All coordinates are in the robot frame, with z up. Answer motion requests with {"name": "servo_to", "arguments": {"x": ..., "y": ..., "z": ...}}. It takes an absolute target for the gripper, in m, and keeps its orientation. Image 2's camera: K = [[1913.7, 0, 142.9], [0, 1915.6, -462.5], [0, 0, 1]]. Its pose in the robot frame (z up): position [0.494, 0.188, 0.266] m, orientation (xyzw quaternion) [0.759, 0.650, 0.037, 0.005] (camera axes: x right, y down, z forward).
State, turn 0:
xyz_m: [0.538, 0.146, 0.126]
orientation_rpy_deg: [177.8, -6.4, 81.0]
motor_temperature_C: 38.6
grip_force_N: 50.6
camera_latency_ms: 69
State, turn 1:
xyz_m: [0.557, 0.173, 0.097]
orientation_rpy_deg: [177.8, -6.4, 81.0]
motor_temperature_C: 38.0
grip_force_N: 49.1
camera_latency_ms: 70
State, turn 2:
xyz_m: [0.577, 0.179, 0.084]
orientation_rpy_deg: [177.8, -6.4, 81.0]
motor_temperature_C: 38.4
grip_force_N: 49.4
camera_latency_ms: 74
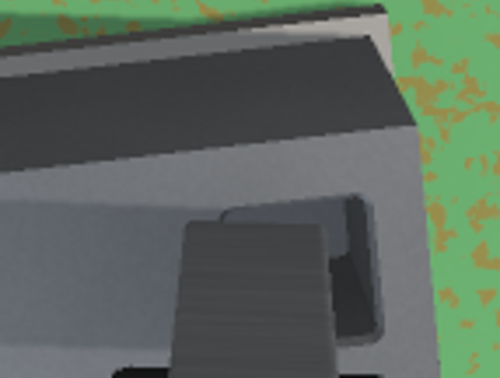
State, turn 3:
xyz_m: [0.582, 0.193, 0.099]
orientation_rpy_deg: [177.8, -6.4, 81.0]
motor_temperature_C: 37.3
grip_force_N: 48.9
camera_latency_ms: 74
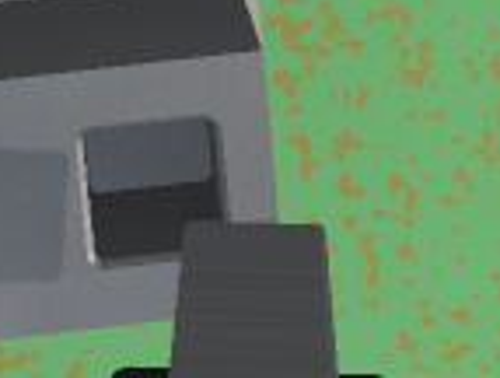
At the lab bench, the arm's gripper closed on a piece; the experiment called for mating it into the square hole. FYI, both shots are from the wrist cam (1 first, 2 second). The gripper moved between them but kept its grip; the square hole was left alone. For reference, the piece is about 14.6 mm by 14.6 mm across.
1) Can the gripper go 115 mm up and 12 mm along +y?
{"name": "servo_to", "arguments": {"x": 0.582, "y": 0.205, "z": 0.214}}
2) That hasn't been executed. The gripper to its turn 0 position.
{"name": "servo_to", "arguments": {"x": 0.538, "y": 0.146, "z": 0.126}}
